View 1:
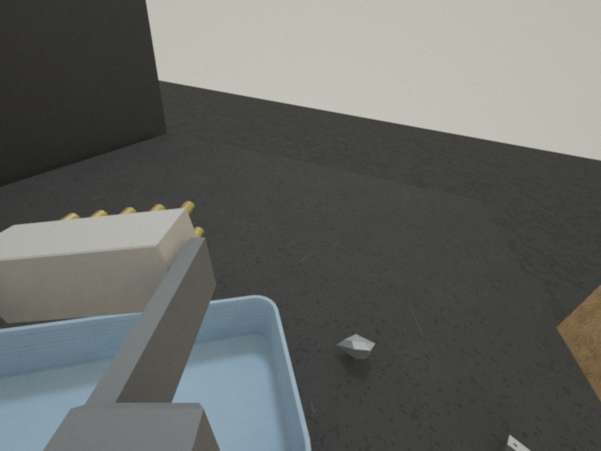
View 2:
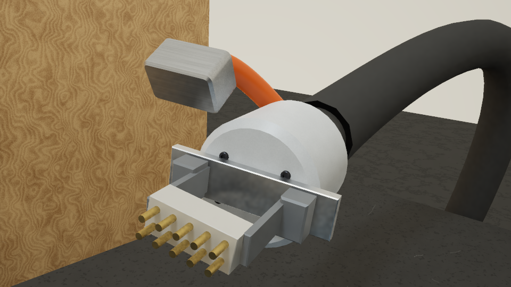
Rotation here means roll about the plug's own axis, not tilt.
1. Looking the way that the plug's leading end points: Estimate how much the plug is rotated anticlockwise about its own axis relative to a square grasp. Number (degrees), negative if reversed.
6
